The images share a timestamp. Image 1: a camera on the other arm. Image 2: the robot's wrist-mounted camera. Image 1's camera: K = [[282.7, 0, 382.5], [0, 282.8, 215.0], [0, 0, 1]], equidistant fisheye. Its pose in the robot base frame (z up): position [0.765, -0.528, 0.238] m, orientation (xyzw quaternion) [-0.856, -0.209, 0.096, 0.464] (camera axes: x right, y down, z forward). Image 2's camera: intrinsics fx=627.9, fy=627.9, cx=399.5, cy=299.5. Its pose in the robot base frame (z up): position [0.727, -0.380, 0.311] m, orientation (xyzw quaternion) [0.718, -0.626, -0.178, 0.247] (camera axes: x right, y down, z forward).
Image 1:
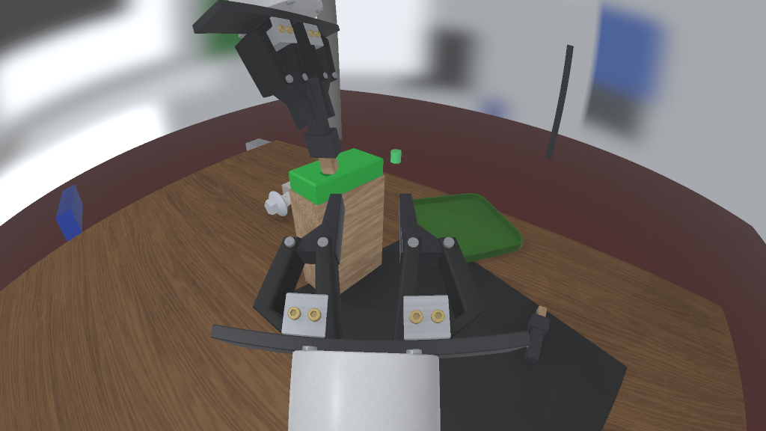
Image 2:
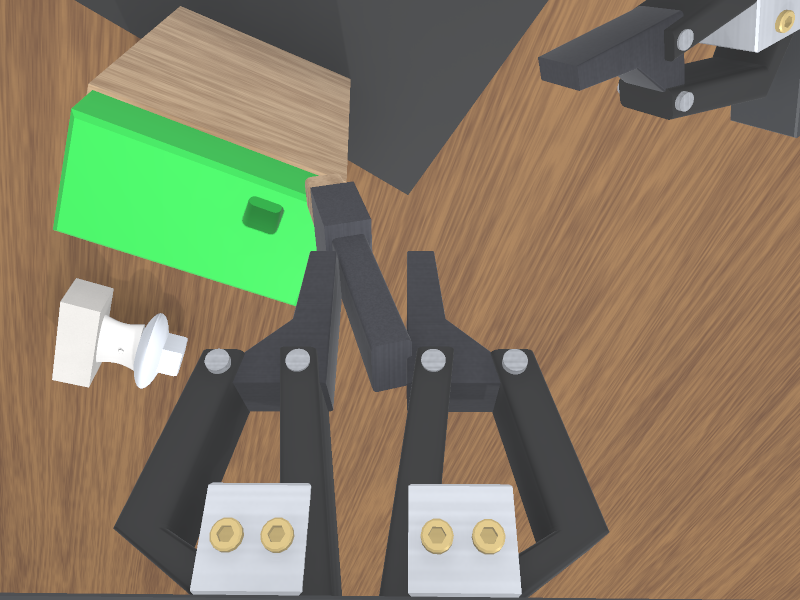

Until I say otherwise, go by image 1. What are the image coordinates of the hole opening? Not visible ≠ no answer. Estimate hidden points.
(327,172)

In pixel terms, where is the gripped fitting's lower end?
(330,170)

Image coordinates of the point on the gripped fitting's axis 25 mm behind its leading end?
(322,140)

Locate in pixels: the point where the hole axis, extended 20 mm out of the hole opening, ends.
(326,149)

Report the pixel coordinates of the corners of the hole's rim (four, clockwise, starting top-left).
(318,172), (328,168), (336,172), (326,176)

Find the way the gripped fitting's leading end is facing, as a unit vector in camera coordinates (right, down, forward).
[0.12, 0.71, 0.70]

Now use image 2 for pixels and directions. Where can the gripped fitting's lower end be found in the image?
(323,190)

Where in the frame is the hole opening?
(262,215)

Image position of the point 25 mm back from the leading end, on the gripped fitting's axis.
(343,242)

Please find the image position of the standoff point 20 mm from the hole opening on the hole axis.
(253,250)

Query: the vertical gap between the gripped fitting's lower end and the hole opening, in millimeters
13

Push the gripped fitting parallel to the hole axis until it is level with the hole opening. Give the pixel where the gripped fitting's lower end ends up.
(326,171)

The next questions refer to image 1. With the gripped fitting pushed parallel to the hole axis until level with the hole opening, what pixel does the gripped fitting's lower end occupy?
(331,185)

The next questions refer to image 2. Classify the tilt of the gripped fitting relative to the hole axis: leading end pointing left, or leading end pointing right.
left

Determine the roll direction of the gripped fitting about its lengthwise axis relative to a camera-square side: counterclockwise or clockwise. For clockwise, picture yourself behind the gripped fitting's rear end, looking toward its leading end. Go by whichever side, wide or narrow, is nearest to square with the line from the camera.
clockwise

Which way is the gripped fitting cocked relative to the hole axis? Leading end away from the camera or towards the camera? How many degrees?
1° towards

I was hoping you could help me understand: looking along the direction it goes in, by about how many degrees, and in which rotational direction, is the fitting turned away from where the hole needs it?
25° counterclockwise

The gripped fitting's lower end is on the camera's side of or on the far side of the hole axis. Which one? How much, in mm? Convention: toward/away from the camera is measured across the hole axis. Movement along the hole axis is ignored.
18 mm to the camera's side
